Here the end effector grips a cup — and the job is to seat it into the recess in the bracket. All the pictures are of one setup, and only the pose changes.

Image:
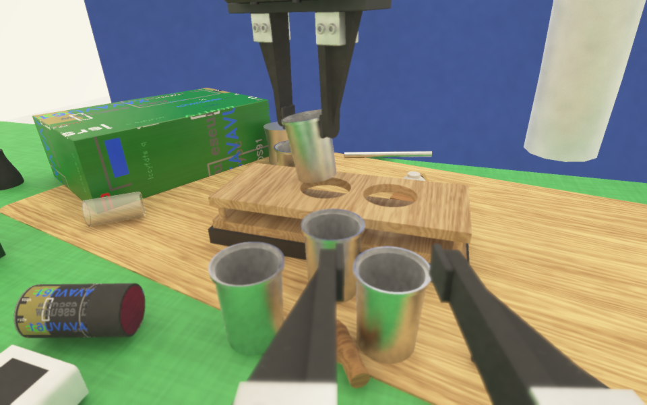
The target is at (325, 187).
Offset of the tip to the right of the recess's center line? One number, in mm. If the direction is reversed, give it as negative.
-5.7
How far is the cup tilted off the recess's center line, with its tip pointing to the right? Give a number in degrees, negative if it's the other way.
9
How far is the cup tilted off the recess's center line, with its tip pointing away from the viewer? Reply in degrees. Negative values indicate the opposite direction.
-3
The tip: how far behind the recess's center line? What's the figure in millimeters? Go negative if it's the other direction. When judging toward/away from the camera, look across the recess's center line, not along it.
12.9
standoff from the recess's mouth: 3.7 mm

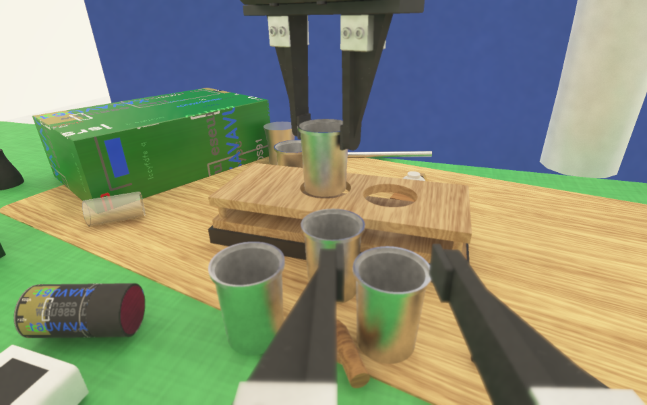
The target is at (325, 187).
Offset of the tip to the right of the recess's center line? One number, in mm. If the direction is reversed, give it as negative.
-0.2
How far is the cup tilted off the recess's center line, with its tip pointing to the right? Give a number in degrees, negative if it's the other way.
0
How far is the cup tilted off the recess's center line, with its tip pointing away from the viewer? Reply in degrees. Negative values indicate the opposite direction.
0
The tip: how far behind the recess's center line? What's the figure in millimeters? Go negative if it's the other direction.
-4.0
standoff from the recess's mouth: 1.4 mm

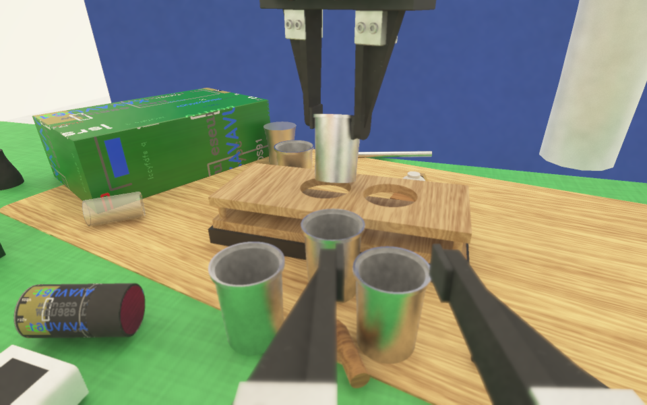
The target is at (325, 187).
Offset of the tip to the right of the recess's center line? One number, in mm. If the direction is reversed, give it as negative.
6.8
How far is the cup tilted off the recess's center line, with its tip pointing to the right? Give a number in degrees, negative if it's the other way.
-3
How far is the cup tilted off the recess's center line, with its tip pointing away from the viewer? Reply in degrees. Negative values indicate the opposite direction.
-16
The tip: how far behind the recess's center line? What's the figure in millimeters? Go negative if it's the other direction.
0.6
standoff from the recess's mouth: 5.3 mm

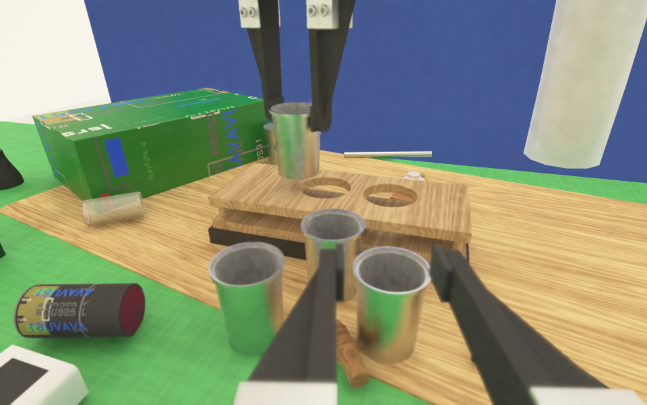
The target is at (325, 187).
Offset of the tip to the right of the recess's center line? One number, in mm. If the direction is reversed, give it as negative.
-18.3
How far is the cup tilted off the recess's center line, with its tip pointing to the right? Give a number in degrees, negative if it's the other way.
0
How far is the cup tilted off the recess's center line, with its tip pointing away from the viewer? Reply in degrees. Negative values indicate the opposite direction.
0
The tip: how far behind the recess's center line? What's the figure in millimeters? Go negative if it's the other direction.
1.5
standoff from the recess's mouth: 11.7 mm

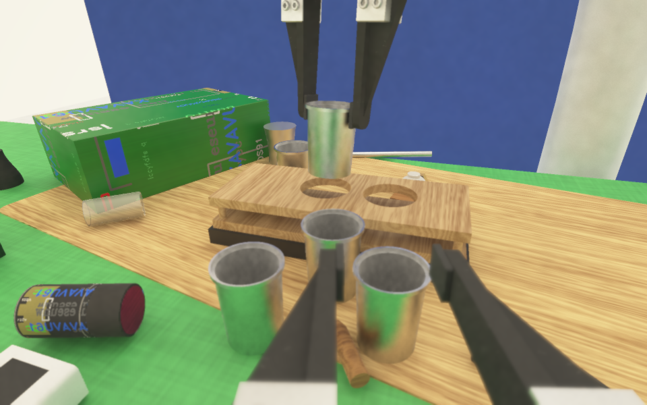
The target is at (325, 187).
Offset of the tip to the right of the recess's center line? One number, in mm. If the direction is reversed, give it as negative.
2.7
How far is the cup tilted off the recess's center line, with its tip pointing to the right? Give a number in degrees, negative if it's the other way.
-3
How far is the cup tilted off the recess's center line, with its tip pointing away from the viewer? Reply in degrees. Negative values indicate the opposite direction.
-4
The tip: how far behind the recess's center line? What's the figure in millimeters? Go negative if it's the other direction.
-6.9
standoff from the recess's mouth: 14.5 mm

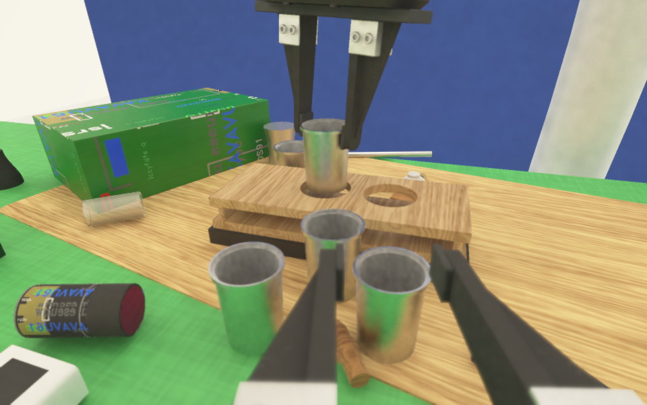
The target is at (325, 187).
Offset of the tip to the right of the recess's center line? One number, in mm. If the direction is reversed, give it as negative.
0.7
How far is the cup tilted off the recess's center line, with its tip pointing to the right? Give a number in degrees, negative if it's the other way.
0
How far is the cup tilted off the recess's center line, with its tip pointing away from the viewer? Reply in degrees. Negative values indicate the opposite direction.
0
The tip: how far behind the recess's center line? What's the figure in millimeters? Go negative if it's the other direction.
2.4
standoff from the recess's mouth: 0.2 mm

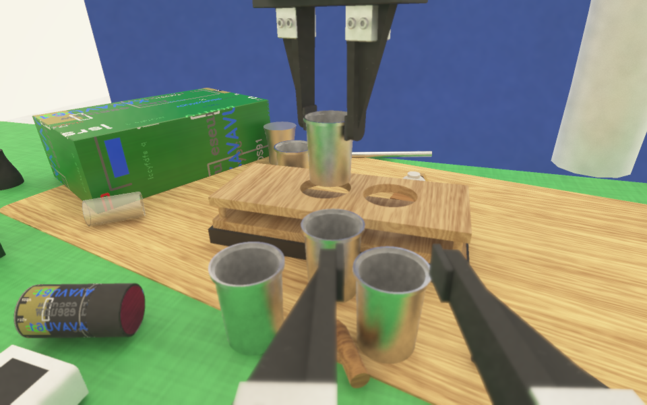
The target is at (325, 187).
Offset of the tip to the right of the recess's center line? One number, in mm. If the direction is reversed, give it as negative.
3.2
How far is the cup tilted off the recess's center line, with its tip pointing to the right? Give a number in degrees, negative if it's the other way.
0
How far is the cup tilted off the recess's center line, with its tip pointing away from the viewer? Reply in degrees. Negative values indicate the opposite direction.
0
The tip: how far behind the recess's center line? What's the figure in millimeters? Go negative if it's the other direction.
1.8
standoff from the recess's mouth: 5.6 mm
